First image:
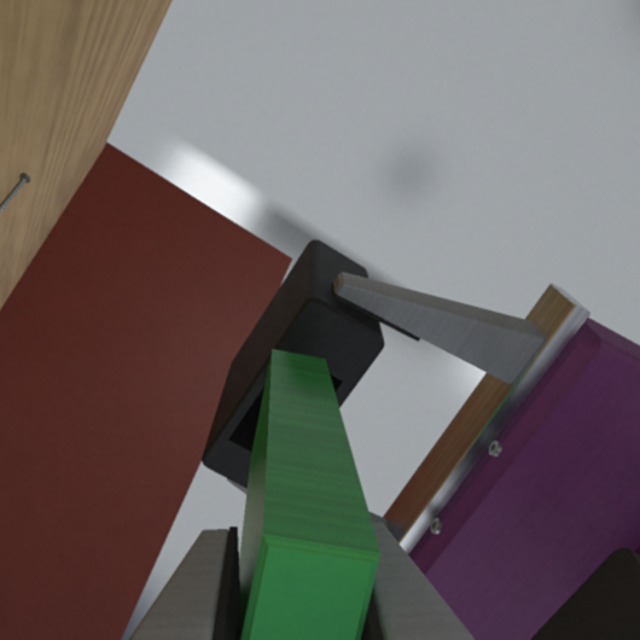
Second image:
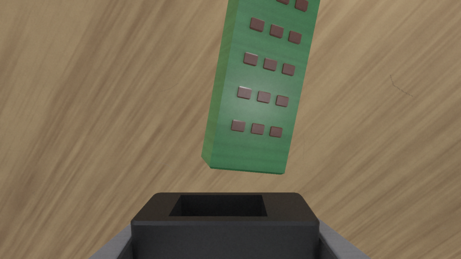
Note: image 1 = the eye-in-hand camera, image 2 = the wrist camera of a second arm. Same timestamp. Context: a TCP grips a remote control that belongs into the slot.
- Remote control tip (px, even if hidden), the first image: x=287, y=407
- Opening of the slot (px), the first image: x=284, y=411
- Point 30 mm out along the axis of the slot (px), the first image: x=278, y=471
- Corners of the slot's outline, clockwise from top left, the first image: x=288, y=350, x=343, y=381, x=280, y=468, x=228, y=439
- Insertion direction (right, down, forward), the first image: [0.02, -0.33, 0.94]
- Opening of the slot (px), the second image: x=219, y=204
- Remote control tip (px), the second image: x=241, y=167
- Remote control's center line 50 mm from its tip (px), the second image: x=265, y=44
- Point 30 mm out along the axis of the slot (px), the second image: x=218, y=130
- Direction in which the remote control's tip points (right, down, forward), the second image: [-0.18, 0.98, 0.08]
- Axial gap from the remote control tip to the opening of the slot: 14.5 mm
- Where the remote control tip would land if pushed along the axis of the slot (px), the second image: x=241, y=200
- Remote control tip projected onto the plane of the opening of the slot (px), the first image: x=290, y=383
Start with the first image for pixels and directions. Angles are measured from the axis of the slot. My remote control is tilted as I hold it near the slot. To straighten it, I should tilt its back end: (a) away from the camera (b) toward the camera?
a
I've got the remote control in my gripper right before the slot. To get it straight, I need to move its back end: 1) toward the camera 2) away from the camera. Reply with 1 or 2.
2
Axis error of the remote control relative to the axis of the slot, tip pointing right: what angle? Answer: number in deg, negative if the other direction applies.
-3
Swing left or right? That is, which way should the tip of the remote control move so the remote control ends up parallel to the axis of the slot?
Right
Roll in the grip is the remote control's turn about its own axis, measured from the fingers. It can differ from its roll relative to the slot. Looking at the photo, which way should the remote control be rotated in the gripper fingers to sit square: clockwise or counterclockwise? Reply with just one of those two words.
counterclockwise
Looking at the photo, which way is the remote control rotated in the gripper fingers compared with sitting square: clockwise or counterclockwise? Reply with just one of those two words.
clockwise
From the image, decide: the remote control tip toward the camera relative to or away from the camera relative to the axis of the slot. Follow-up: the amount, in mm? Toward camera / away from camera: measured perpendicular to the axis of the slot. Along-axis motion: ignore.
Toward, 9.7 mm
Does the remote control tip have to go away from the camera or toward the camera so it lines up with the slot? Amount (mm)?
Away, 9.7 mm
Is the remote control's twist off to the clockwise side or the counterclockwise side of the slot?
counterclockwise
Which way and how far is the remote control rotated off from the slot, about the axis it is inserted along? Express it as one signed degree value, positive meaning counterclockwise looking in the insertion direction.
+20°
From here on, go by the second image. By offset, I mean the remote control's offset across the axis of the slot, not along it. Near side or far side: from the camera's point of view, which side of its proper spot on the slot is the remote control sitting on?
Far side
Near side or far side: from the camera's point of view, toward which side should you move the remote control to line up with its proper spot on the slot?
Near side
